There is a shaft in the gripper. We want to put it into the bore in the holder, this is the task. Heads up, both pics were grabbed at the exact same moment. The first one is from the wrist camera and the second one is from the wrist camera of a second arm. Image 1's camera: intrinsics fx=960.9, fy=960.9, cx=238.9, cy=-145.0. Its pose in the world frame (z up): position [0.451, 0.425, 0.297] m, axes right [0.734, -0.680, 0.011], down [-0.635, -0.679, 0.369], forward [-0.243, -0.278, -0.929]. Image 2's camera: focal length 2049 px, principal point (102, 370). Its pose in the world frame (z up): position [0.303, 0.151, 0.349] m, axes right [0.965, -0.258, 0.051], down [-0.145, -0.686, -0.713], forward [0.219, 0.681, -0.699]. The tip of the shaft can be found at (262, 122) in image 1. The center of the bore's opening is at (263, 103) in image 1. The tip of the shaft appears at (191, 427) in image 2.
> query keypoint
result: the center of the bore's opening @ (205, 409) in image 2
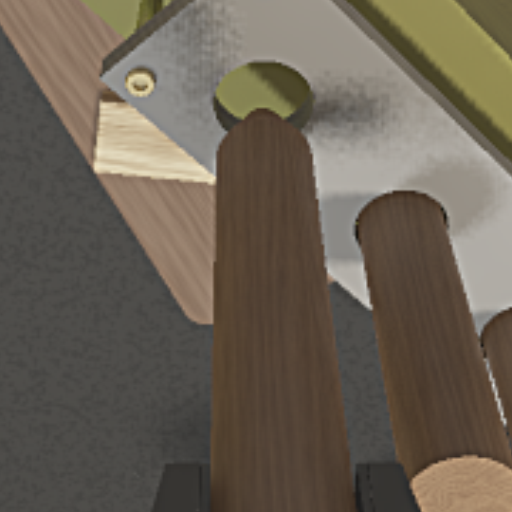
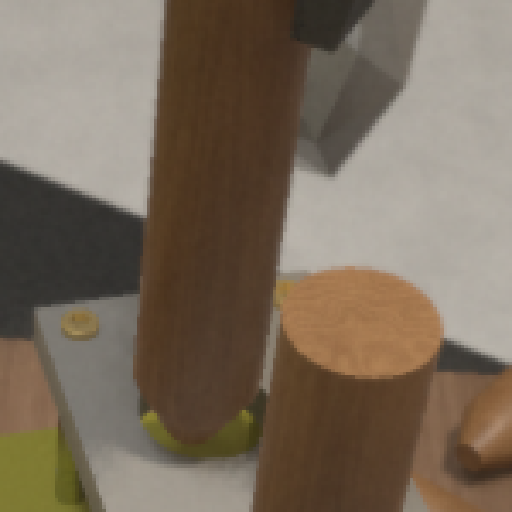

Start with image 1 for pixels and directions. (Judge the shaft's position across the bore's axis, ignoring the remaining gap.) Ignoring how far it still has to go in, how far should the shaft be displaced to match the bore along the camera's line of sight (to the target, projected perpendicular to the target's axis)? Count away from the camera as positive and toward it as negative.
-4.3 mm
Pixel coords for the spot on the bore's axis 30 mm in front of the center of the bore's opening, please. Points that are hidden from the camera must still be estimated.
(269, 216)
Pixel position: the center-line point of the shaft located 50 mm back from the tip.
(273, 341)
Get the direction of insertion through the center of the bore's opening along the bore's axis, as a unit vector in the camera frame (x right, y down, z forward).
[-0.01, -0.37, 0.93]
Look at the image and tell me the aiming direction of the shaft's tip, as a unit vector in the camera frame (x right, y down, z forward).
[-0.01, -0.37, 0.93]
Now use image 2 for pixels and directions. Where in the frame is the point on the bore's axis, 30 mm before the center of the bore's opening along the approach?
(225, 248)
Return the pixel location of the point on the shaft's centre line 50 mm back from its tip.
(224, 142)
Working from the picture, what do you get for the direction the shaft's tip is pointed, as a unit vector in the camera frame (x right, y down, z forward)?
[-0.05, 0.71, 0.70]
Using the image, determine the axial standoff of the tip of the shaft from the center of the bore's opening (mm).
0.2 mm
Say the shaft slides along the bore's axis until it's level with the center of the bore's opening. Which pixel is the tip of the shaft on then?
(190, 428)
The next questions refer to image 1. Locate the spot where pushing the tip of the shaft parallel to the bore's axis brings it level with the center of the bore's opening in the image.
(262, 122)
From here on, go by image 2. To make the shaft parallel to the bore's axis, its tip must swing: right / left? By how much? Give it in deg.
0°
